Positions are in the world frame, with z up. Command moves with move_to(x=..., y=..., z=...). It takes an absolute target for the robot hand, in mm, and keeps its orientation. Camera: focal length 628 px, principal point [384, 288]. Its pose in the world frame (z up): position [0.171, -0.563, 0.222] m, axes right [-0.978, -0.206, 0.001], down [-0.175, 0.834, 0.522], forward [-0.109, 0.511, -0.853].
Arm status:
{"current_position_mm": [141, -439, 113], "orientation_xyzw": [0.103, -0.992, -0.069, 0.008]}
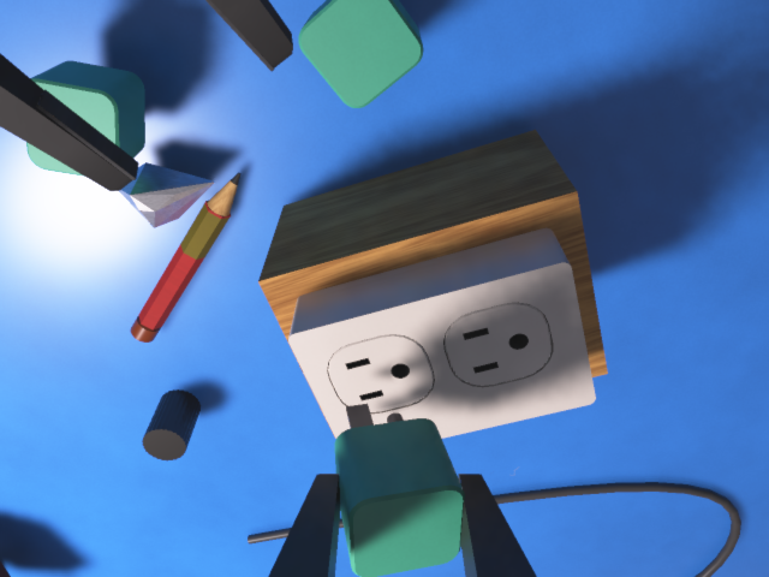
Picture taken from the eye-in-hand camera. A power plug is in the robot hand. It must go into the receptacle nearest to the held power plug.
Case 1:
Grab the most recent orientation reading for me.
[0.103, -0.992, -0.069, 0.008]
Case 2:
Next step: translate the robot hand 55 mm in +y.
move_to(x=141, y=-384, z=113)
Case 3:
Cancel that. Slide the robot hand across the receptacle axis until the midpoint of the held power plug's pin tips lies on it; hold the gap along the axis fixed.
move_to(x=141, y=-449, z=113)
